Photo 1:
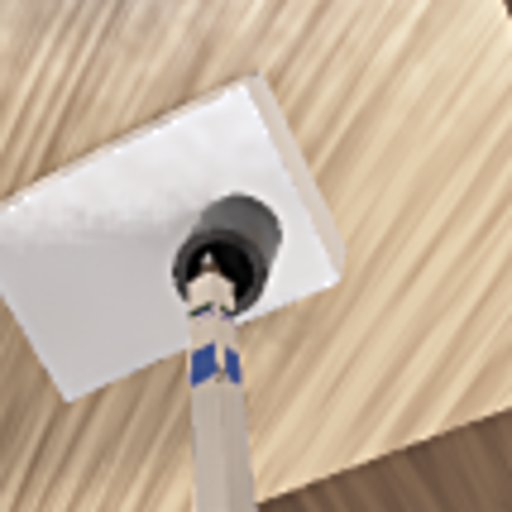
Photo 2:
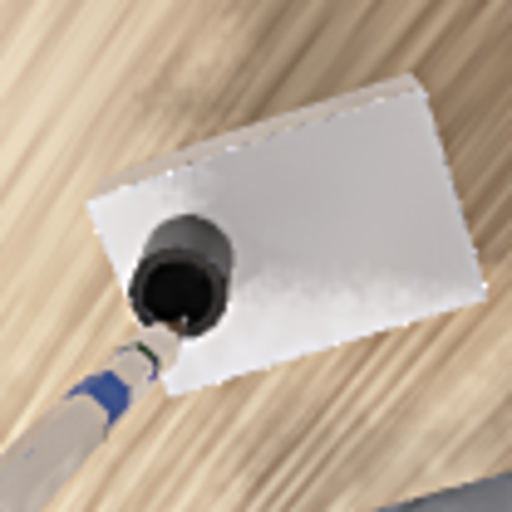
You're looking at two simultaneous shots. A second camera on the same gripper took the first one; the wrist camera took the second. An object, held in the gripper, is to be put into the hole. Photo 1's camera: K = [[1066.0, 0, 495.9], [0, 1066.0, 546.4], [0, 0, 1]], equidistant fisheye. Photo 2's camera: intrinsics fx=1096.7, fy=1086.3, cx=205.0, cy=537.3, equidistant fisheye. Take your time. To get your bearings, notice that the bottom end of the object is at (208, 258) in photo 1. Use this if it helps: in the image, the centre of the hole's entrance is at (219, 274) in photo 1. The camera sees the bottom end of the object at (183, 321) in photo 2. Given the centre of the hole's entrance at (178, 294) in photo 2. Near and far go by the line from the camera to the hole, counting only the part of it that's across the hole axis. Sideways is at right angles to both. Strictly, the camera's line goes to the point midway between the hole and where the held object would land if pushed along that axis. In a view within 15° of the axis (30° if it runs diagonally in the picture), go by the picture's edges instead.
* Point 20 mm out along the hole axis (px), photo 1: (201, 310)
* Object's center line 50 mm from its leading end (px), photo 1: (215, 377)
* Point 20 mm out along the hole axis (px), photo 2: (168, 330)
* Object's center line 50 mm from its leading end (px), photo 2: (97, 404)
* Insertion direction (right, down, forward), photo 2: [0.06, -0.53, 0.85]
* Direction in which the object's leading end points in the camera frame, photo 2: [0.25, -0.44, 0.86]

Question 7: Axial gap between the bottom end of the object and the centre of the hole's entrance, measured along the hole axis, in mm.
Unclear from this far: probably 0 to 7 mm. A closer look would settle it.
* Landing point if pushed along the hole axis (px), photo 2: (185, 316)
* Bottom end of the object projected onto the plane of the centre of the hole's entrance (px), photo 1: (210, 253)

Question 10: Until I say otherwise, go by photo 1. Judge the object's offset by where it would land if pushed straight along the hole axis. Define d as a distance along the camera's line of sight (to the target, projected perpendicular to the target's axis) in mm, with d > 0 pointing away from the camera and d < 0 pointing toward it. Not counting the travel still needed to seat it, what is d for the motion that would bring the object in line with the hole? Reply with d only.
3.1

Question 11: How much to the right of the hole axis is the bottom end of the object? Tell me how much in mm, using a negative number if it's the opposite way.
-3.5

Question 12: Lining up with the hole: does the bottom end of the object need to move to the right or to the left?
Right
